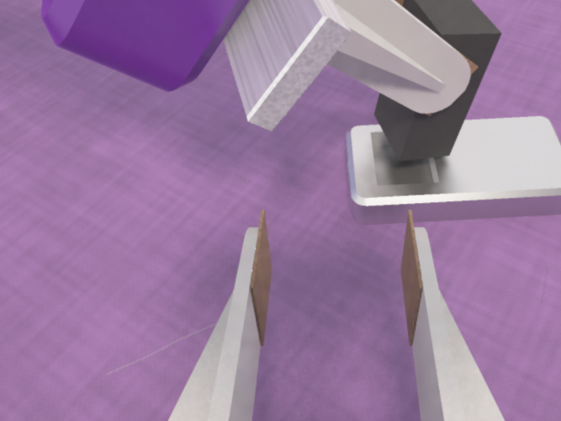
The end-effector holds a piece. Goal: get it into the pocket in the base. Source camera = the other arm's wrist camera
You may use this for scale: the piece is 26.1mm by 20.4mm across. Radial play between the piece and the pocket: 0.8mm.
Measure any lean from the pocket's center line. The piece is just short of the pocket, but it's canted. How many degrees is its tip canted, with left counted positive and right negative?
+10°

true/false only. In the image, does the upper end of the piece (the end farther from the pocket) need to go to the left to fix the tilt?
true

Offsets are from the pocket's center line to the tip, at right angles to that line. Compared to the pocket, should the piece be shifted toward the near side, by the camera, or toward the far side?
Toward the near side, 8.1 mm.

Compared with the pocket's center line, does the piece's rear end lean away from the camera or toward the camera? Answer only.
Away

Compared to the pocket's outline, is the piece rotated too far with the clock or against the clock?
against

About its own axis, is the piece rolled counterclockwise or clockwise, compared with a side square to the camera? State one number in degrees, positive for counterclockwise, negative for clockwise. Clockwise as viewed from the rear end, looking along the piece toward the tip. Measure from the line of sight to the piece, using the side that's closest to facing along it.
35

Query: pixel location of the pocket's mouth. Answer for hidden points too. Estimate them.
[403, 156]

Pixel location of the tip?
[410, 134]

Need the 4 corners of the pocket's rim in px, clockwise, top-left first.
[370, 132], [427, 129], [439, 182], [377, 185]

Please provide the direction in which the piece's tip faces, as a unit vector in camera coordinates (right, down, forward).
[-0.16, 0.66, 0.73]

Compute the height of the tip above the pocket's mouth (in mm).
3.5 mm

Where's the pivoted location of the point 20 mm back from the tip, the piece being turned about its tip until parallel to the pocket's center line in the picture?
[415, 91]

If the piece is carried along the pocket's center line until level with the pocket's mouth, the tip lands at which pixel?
[410, 141]
